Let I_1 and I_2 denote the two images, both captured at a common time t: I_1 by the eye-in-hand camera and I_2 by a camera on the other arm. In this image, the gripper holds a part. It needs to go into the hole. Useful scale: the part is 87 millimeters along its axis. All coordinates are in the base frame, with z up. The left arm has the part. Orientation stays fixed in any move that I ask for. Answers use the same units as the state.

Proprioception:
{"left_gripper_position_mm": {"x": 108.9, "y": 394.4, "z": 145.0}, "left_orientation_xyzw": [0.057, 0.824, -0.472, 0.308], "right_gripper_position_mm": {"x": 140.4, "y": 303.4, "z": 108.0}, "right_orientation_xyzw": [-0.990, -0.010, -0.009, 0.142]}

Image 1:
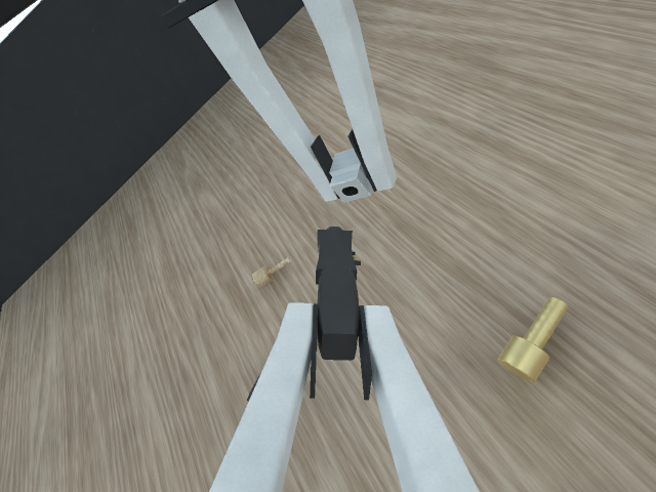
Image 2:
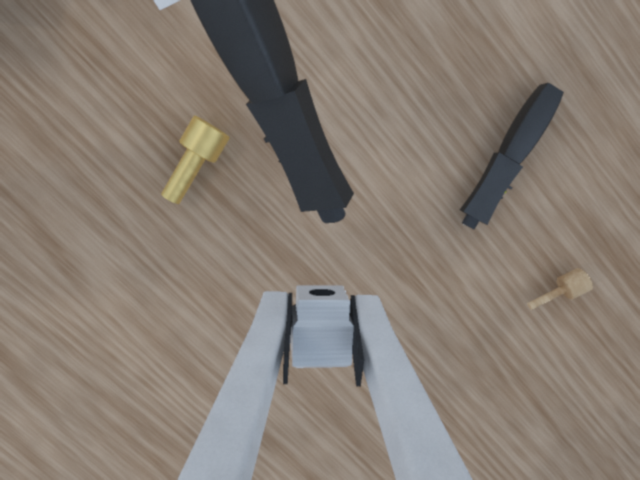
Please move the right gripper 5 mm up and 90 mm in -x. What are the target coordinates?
{"x": 50.4, "y": 303.4, "z": 113.0}
